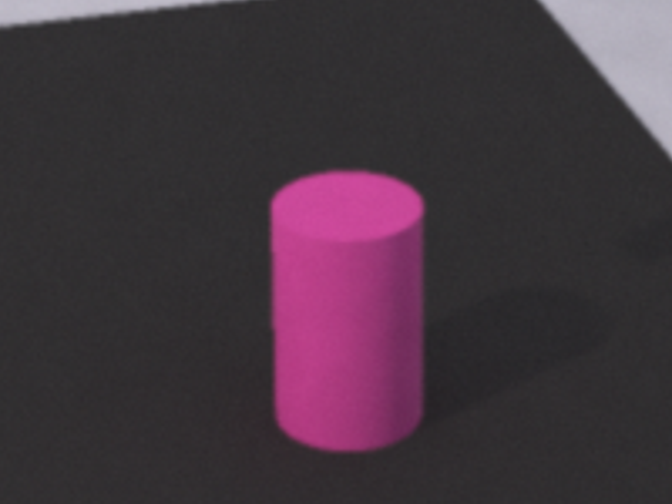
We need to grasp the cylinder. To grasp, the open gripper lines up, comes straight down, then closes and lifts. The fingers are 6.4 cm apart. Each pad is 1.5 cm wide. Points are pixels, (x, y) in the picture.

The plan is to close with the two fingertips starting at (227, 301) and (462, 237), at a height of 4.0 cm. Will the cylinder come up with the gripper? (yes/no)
yes
